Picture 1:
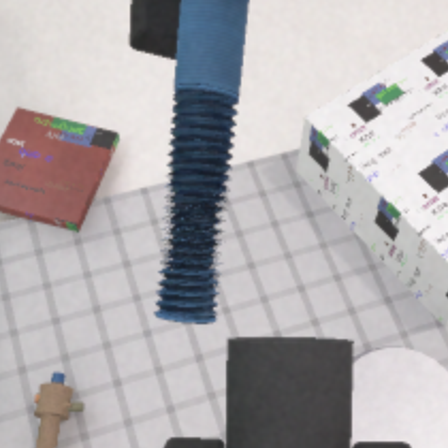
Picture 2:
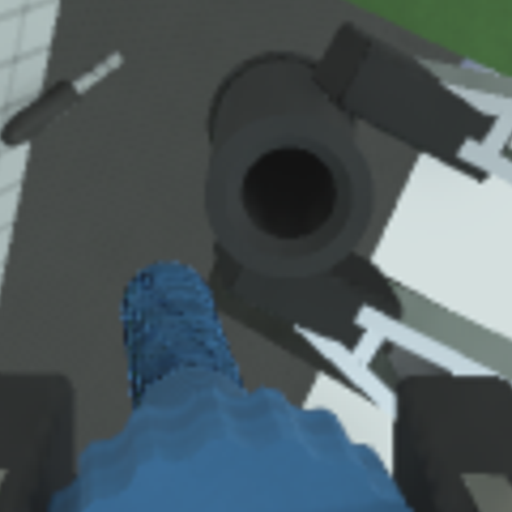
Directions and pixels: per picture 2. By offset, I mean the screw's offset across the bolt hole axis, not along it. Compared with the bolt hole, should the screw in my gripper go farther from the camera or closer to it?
It should go closer to the camera.

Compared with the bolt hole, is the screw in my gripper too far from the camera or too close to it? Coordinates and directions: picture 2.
It's too far from the camera.

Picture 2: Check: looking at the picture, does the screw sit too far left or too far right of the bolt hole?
Too far left

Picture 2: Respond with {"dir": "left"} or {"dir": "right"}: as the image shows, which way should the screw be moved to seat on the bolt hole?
{"dir": "right"}

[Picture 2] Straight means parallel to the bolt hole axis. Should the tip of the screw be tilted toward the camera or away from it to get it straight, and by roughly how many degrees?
Toward the camera, 3°

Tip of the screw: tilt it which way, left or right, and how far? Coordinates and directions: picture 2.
8° to the right

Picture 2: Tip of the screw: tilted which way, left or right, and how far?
8° to the left

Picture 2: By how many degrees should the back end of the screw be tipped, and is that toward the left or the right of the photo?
8°, toward the left.
